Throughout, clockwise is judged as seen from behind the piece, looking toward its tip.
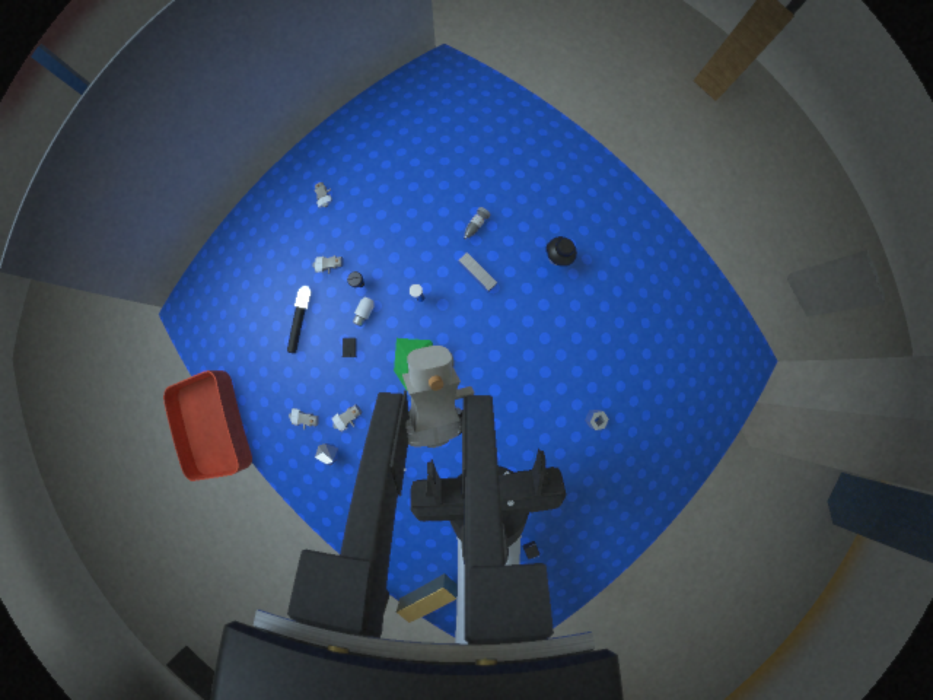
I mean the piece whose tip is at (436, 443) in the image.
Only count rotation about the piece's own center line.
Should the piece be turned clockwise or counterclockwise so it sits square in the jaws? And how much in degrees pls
Clockwise, 21°
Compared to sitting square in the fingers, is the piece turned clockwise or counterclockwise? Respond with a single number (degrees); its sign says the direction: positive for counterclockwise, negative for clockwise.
21
